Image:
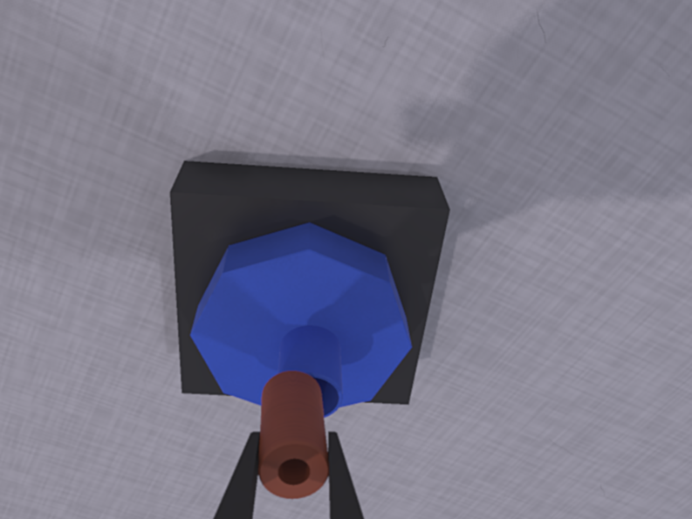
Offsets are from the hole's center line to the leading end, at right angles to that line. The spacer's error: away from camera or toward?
Toward the camera.
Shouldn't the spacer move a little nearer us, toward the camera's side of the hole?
No
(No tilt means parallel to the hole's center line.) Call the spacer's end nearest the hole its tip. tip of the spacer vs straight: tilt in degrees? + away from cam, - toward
+12°
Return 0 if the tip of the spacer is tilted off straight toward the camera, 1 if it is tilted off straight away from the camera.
1
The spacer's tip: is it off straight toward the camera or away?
Away, by 12°.
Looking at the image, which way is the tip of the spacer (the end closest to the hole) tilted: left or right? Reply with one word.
left
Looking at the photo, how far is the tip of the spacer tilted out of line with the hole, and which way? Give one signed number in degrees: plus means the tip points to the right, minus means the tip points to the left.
-3°
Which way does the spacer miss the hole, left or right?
left
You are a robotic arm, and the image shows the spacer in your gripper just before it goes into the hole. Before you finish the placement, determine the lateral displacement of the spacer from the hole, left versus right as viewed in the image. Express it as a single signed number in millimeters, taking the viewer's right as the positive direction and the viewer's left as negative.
-5.3 mm
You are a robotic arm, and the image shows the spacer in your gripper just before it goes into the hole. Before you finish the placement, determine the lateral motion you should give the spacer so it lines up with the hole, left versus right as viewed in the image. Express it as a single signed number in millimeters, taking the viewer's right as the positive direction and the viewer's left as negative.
+5.3 mm
